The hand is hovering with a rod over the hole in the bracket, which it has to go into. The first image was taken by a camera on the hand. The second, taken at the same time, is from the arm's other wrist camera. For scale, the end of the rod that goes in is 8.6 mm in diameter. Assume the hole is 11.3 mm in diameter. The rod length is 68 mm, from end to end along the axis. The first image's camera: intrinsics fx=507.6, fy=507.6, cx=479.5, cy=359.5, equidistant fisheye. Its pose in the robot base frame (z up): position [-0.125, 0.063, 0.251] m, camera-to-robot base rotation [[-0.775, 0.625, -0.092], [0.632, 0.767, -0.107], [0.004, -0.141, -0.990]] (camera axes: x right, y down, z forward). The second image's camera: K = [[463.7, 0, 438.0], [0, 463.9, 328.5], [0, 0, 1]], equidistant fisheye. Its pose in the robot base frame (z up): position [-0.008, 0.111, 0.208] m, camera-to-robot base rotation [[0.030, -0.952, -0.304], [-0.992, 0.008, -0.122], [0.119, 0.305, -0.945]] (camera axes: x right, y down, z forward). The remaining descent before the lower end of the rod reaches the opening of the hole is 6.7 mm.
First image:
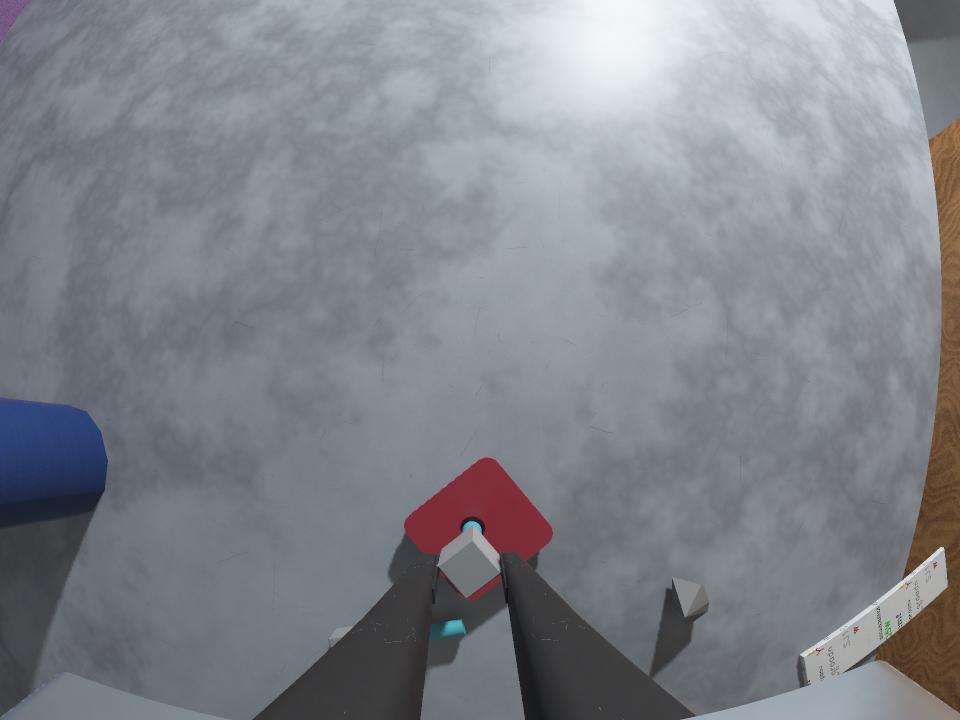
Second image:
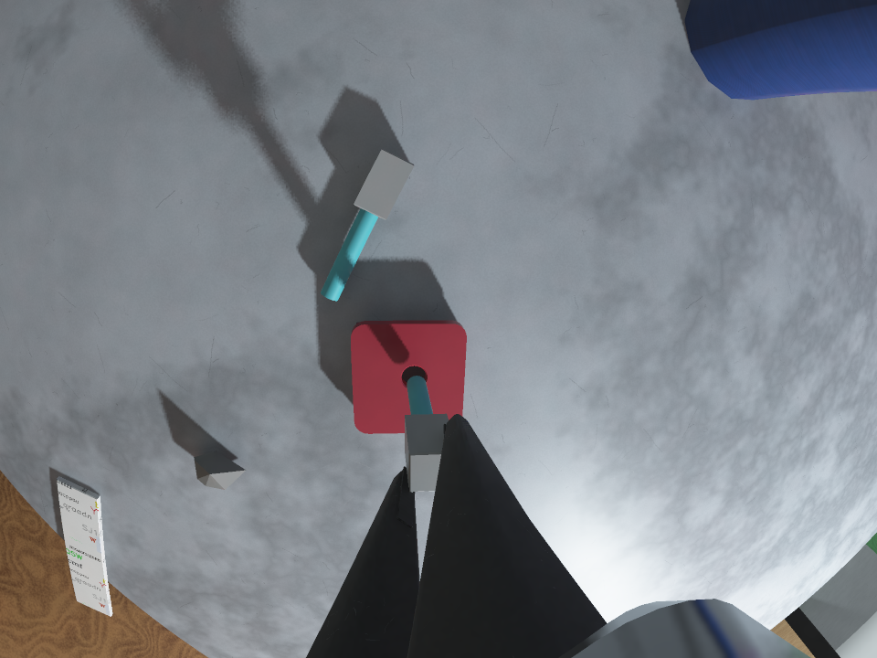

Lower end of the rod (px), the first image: [471, 530]
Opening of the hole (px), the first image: [472, 529]
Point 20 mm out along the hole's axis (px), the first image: [471, 538]
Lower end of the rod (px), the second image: [416, 384]
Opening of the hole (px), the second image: [414, 377]
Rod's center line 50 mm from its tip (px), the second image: [427, 444]
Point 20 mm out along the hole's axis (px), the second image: [417, 396]
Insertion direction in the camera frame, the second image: [-0.12, -0.30, 0.94]
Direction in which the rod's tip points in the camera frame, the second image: [-0.12, -0.30, 0.95]
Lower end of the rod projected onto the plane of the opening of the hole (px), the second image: [415, 378]
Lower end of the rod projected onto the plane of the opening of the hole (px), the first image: [472, 527]
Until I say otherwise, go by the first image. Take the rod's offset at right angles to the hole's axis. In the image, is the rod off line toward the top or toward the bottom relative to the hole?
Toward the top
